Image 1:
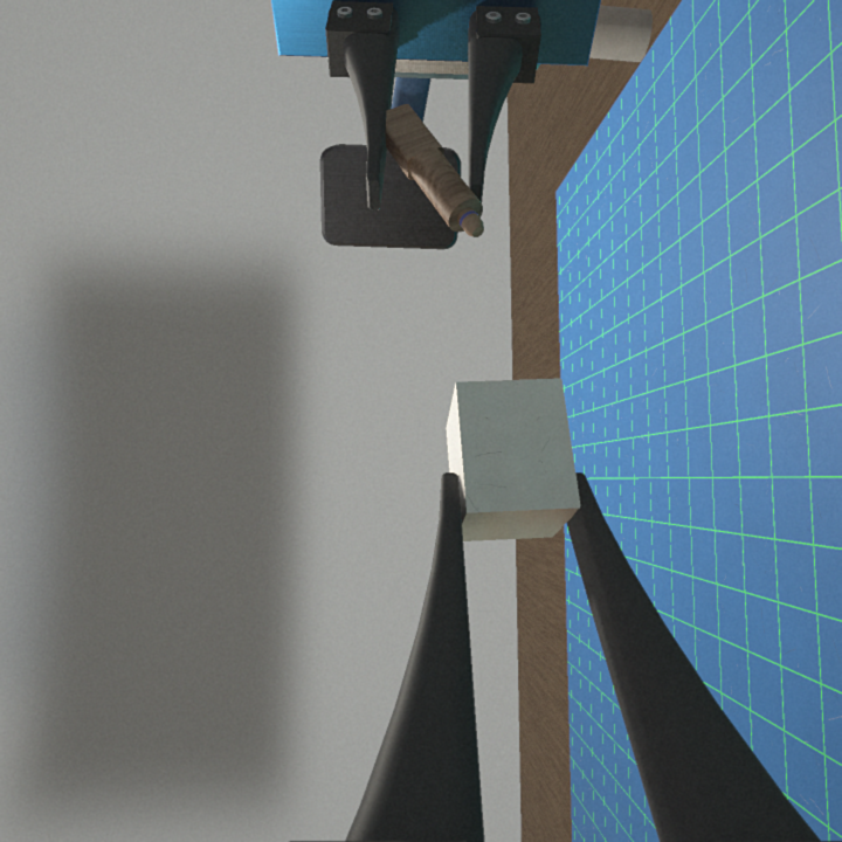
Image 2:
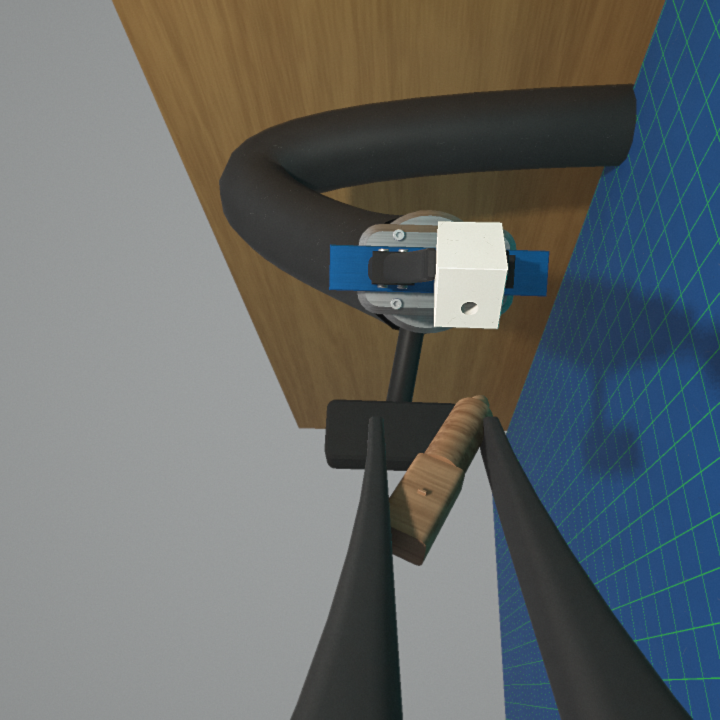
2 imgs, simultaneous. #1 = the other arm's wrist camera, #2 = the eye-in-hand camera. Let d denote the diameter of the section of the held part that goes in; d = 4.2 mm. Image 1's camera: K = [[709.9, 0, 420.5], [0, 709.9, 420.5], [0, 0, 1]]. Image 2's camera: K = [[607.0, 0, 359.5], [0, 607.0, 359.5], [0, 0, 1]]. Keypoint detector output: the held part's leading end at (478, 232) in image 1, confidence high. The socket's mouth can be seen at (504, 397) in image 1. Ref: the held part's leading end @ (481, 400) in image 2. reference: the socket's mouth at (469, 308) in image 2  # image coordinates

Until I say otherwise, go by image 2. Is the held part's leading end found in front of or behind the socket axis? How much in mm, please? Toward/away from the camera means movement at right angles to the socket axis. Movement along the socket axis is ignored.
9.3 mm in front
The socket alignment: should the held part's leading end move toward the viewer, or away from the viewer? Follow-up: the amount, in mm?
9.3 mm away
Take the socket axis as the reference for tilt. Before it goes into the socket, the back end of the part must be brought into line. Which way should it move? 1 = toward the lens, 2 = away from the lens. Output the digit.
2
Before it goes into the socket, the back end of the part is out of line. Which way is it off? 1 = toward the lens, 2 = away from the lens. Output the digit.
1
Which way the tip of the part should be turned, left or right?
It should be turned to the left.
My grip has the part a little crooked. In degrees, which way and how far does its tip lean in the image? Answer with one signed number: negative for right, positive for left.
-20°
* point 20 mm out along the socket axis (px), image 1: (493, 299)
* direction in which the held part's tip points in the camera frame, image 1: [0.43, 0.75, -0.49]
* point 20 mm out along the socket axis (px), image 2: (472, 359)
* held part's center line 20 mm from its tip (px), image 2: (448, 456)
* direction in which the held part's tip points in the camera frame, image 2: [0.46, -0.48, 0.74]
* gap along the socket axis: 42.3 mm
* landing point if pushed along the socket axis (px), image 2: (473, 280)
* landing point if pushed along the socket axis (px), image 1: (498, 417)
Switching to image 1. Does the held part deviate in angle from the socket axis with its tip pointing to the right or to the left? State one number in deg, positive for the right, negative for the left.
+24
